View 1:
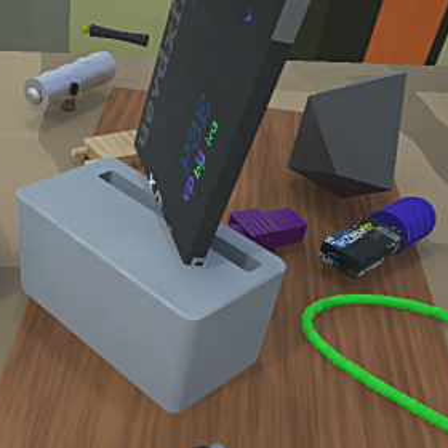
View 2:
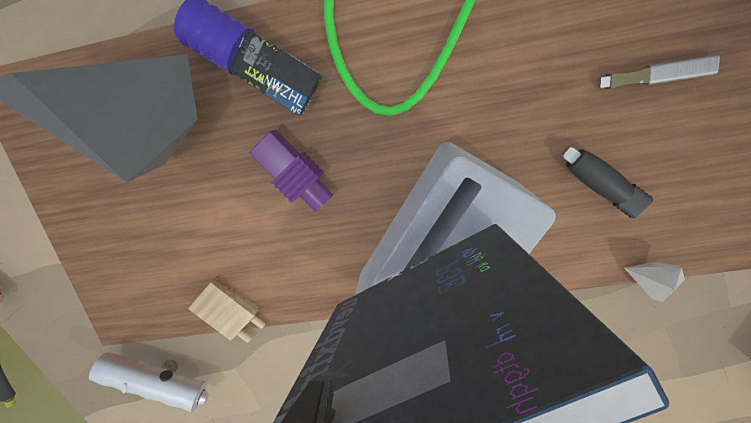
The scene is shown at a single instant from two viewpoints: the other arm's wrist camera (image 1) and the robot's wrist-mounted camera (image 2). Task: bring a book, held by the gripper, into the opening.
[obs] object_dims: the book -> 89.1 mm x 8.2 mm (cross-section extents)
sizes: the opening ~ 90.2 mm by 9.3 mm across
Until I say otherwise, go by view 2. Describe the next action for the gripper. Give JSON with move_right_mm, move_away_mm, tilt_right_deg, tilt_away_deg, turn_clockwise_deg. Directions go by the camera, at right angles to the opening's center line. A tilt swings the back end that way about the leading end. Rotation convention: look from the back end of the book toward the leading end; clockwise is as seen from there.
{"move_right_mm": 3.7, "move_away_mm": -5.5, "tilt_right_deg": 2, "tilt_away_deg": 10, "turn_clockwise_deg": -30}

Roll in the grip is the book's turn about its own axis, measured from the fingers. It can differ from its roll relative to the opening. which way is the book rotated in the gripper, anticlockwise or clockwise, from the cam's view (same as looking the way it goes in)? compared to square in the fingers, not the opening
anticlockwise
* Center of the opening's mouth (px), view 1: (174, 216)
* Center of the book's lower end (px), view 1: (164, 199)
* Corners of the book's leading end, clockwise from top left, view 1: (132, 144), (149, 146), (203, 266), (183, 265)
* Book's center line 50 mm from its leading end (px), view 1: (203, 80)
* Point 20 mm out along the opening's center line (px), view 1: (180, 173)
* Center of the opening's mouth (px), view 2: (422, 257)
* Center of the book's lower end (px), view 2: (416, 272)
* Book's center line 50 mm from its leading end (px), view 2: (415, 318)
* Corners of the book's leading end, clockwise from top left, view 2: (336, 304), (496, 222), (504, 237), (344, 317)
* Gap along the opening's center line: 5.0 mm
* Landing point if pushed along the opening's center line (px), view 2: (416, 267)
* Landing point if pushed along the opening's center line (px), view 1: (163, 210)
